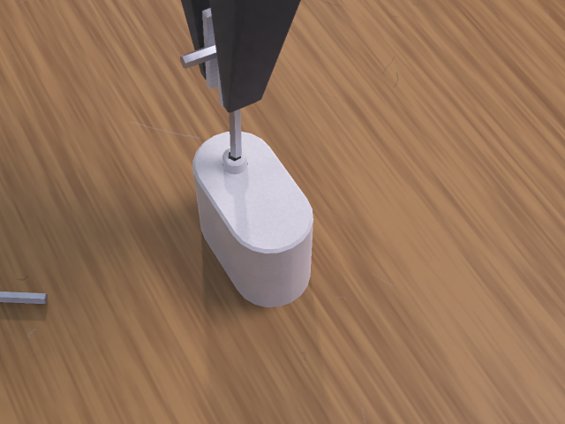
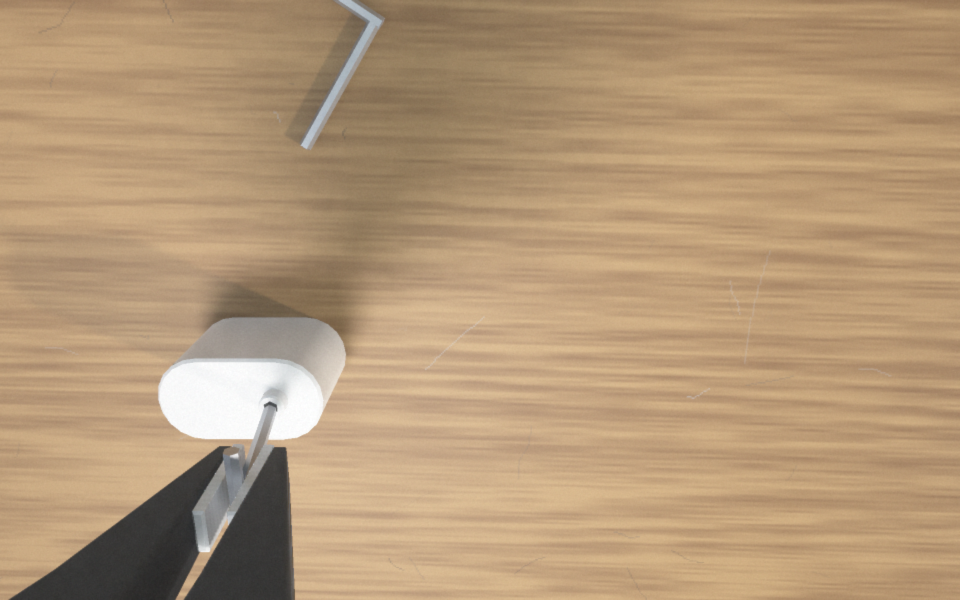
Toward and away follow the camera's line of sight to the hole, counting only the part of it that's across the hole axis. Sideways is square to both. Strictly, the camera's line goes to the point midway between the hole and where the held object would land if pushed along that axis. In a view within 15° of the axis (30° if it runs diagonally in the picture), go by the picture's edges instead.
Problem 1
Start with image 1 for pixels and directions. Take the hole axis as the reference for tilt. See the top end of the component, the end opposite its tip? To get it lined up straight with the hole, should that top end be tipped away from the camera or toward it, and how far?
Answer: Toward the camera, 7 degrees.
